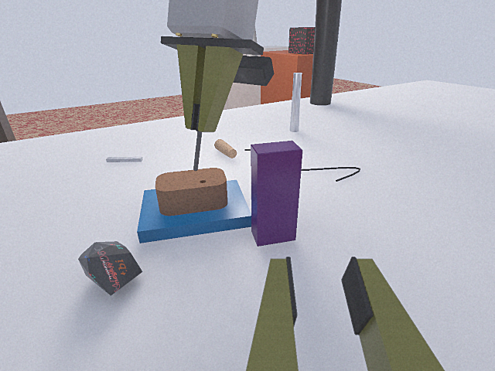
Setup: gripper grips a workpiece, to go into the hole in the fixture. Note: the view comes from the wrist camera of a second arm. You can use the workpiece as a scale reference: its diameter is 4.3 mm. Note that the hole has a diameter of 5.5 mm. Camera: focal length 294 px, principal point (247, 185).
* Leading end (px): (195, 171)
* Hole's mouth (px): (202, 181)
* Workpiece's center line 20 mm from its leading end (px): (197, 149)
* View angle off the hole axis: 63 degrees
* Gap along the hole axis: 0.0114 m
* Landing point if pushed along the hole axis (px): (196, 182)

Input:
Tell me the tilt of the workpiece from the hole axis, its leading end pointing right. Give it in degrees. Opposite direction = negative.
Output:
-12

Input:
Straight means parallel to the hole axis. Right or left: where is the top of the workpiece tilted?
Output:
right

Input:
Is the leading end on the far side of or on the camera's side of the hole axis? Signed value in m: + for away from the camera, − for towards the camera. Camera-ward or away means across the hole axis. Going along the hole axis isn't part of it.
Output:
-0.0004
